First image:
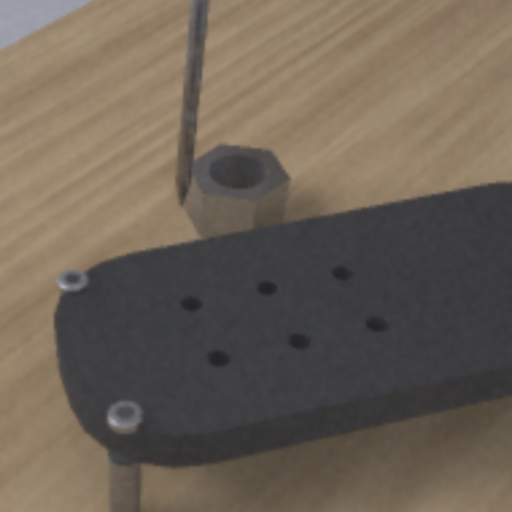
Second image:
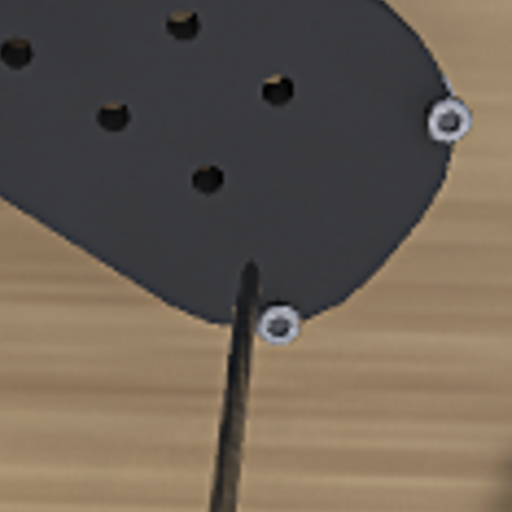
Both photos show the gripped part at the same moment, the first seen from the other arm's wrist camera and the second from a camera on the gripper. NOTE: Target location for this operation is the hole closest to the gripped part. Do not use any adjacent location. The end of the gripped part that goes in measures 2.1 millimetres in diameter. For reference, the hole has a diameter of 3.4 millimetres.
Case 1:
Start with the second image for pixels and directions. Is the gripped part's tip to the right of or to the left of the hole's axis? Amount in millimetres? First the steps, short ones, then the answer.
Tip at (252, 261), hole at (207, 180)
Gap along the axis ≈ 17.9 mm
Pushed straight in, it lands at (235, 189)
Its miss has a component of 25.2 px to the right
Scale that way ≈ 9.08 px/mm
Offset = 25.2 / 9.08 = 2.8 mm
Answer: 2.8 mm right
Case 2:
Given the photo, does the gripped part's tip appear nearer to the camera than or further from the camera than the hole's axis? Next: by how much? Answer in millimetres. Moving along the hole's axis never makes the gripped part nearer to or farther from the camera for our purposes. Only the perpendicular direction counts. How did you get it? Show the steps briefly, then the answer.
The second image: tip at (252, 261), hole at (207, 180)
The first image: tip at (180, 206), hole at (191, 302)
Let g be the gap along the axis, d the offset away from the second image's camera, and s the offset to the right in the second image
s ≈ 2.8 mm
In the second image it looks 8.6 mm out along the axis: 0.4 g + 0.92 d - 0.02 s = 8.6
In the first image it looks 12.6 mm out along the axis: 0.77 g + 0.22 d - 0.59 s = 12.6
Solving: g = 18.1 mm, d = 1.6 mm
Answer: 1.6 mm further
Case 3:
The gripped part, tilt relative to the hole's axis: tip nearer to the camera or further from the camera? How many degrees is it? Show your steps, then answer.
If it were straight, the gripped part would be seen about 27° from end-on
It's seen about 30° from end-on
Its tail end leans 30 - 27 = 3° further from the camera, so its tip points nearer to the camera
Answer: 3 degrees nearer
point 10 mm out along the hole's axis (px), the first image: (196, 247)
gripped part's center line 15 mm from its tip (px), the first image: (192, 86)
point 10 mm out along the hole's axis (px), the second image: (214, 217)
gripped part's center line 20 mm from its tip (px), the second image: (238, 377)
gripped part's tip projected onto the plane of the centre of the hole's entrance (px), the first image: (173, 310)
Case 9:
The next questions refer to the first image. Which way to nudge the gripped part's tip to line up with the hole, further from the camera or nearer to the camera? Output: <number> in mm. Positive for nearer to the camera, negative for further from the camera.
-2.0
